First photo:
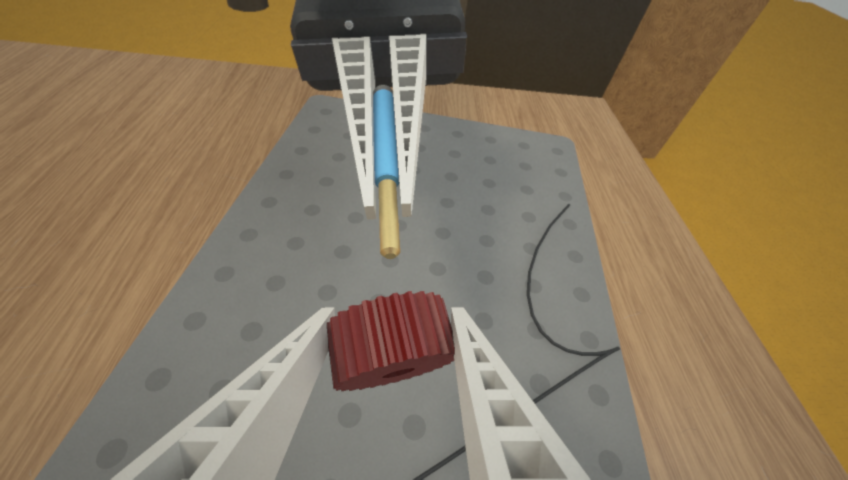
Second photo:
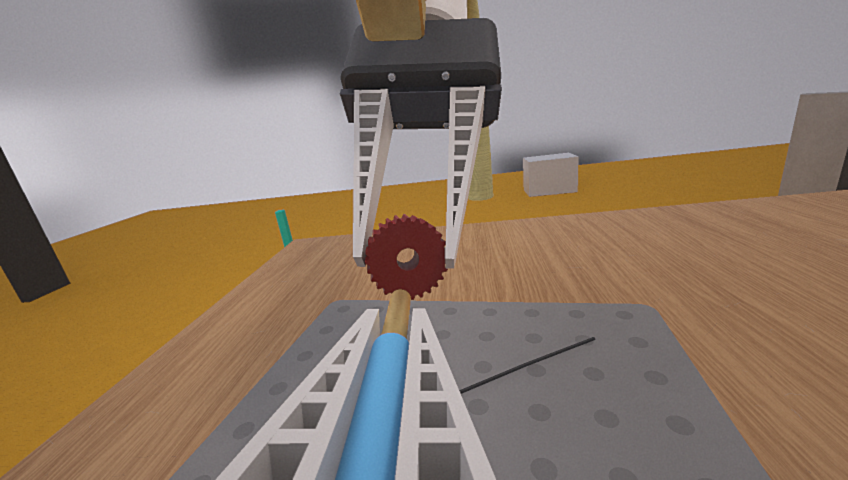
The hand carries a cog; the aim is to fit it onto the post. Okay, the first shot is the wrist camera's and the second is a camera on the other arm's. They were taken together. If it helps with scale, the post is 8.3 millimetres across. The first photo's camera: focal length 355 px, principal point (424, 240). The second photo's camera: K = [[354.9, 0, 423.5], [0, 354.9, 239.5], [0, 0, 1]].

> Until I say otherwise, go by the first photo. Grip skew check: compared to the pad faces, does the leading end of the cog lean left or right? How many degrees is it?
Left, 14°
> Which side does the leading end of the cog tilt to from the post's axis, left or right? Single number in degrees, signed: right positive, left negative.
-10
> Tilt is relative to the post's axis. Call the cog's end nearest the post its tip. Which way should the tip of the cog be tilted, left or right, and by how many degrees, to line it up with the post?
Right, 10 degrees
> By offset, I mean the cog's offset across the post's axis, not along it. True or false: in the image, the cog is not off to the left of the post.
False
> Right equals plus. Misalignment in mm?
-2.3 mm
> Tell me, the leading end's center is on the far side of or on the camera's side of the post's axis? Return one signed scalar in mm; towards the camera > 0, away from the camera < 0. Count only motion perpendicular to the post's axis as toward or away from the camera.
7.5
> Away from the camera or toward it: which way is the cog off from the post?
toward
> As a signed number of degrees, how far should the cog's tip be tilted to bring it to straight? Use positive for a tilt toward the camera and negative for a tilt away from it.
-4°
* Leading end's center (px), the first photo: (386, 315)
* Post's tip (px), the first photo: (390, 256)
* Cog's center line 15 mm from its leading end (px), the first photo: (395, 359)
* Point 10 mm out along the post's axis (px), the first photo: (391, 278)
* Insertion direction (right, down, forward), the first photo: [-0.09, -0.83, 0.55]
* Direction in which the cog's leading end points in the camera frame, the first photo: [-0.25, -0.85, 0.46]
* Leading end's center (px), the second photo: (408, 259)
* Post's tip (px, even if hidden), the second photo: (400, 297)
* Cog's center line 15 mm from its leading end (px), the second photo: (404, 253)
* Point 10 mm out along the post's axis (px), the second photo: (402, 288)
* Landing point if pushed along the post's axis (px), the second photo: (404, 279)
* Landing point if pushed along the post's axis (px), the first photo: (384, 246)
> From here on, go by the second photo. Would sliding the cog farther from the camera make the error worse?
No
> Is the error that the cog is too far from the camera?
No
